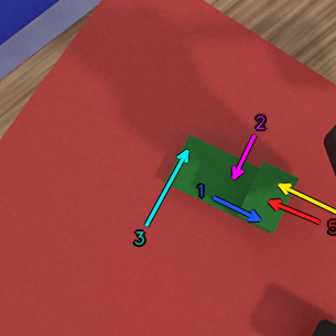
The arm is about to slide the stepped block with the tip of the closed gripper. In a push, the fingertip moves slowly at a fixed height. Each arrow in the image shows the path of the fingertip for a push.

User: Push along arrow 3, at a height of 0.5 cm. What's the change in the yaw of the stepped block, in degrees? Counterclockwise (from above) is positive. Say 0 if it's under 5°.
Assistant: -29
